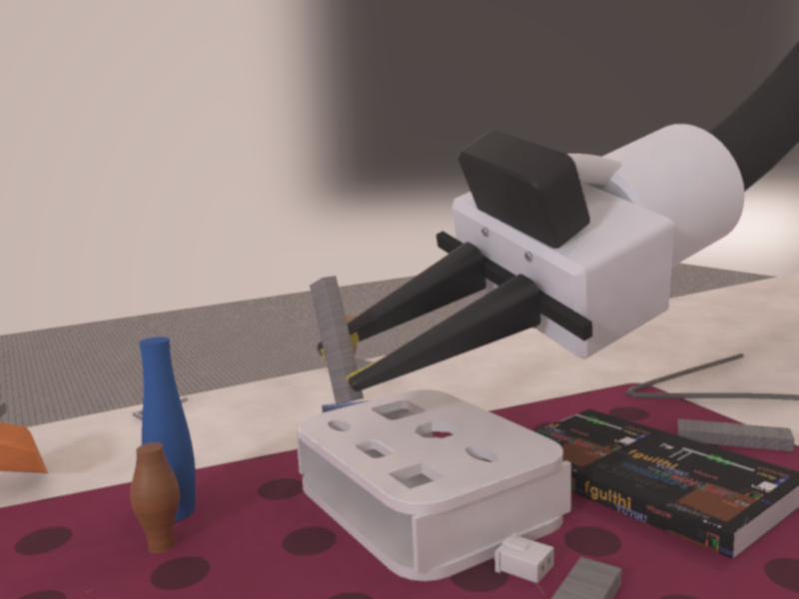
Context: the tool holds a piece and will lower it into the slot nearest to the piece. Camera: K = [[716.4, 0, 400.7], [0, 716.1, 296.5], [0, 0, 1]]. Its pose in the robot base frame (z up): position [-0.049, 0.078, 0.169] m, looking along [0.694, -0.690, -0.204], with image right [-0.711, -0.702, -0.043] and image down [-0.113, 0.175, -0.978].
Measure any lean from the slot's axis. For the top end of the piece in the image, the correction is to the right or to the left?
right
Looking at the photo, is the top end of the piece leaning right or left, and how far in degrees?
Left, 9°
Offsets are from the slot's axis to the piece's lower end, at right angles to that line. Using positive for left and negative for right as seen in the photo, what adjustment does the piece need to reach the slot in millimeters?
-10.0 mm
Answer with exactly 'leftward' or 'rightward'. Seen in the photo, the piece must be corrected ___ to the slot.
rightward
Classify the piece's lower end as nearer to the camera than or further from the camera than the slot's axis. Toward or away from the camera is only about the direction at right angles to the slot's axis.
Further
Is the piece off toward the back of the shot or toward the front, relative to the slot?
Toward the back
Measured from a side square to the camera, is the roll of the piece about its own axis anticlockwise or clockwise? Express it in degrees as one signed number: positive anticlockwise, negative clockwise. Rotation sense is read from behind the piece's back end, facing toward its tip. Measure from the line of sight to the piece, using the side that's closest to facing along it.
25
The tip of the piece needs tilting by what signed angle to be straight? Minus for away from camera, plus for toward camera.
-19°
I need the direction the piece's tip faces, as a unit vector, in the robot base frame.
[-0.35, 0.09, -0.93]
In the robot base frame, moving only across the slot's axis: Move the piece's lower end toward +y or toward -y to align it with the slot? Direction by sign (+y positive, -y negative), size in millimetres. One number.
-4.8
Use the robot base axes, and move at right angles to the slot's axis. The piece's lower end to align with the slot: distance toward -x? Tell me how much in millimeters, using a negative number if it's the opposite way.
9.7
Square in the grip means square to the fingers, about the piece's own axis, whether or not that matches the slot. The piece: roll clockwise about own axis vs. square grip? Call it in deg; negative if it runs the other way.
0
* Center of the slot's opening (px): (374, 448)
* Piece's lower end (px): (349, 401)
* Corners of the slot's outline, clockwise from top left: (353, 444), (373, 438), (395, 452), (374, 458)
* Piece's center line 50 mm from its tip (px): (326, 296)
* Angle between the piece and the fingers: 75°
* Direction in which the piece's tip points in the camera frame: [0.23, 0.97, -0.12]
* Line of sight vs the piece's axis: 90°
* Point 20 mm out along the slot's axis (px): (371, 407)
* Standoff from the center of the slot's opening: 21.9 mm
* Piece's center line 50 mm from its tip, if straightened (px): (343, 295)
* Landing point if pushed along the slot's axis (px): (352, 446)
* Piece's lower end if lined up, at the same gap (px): (371, 403)
